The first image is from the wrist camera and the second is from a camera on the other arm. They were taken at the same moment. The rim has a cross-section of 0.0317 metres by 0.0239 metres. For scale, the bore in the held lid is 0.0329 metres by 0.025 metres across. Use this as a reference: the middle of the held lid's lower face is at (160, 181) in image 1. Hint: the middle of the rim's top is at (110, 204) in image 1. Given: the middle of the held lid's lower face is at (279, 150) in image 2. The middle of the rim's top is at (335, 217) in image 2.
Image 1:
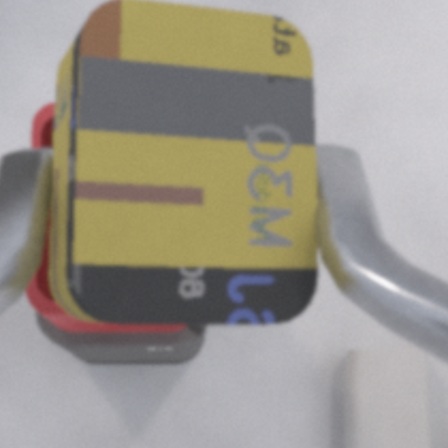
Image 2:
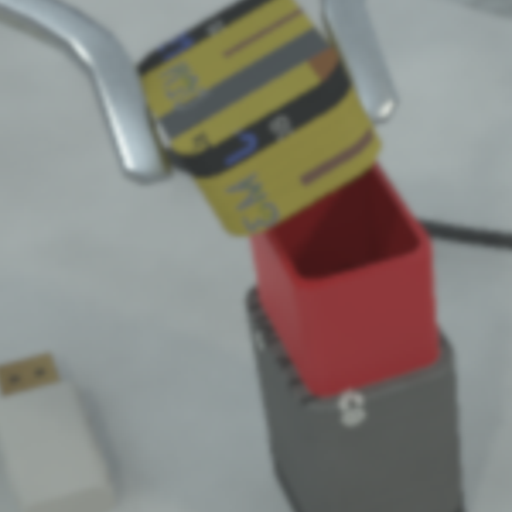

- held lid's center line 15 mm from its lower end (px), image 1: (199, 162)

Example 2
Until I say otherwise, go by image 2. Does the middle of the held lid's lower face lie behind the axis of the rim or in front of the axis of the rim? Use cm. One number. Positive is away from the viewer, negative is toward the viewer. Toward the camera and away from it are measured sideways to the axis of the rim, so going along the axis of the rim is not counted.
-0.11

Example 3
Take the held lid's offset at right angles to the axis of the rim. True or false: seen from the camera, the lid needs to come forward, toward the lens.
False
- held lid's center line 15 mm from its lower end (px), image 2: (235, 71)

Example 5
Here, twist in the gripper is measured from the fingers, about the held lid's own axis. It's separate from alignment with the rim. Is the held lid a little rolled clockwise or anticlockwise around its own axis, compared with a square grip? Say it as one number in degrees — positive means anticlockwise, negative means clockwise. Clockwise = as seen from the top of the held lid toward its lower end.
-1

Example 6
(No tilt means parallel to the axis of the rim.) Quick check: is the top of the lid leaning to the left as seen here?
Yes.

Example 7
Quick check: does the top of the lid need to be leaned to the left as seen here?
No.
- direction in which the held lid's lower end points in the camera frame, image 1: [-0.30, 0.22, 0.93]
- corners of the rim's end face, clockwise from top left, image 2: (235, 182), (368, 146), (439, 253), (298, 294)

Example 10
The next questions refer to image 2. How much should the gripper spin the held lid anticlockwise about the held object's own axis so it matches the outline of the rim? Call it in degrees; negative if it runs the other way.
0
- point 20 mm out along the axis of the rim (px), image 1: (97, 162)
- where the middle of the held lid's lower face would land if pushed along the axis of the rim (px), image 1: (162, 209)
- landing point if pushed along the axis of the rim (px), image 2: (290, 226)
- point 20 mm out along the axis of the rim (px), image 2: (322, 111)
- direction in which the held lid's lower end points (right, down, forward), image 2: [0.33, 0.61, 0.72]

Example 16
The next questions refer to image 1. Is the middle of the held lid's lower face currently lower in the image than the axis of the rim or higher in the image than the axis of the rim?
lower

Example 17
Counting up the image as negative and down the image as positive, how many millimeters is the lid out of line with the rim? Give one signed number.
+0.8 mm
